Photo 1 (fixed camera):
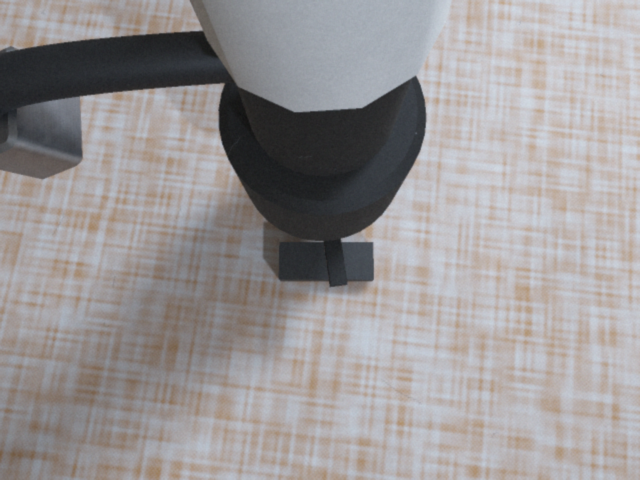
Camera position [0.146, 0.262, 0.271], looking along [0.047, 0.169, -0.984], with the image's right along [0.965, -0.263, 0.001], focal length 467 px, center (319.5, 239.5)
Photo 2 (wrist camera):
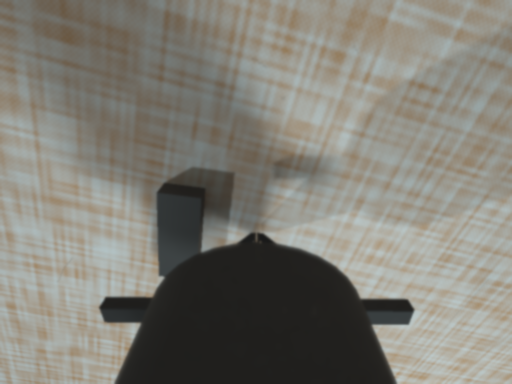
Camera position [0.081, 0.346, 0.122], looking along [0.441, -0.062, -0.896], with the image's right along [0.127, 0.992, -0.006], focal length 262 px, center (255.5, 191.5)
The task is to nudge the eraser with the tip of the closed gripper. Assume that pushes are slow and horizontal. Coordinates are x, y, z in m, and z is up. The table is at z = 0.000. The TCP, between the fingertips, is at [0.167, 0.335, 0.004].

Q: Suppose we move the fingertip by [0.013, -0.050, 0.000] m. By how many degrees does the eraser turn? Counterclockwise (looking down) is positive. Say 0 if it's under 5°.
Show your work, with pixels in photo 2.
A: The push goes from [256, 237] to [173, 263].
In photo 2, it goes mostly left.
The center of mass is at [181, 233].
The push's line passes below the center of mass.
Pushing left, below the center of mass, turns it clockwise.
Answer: -36
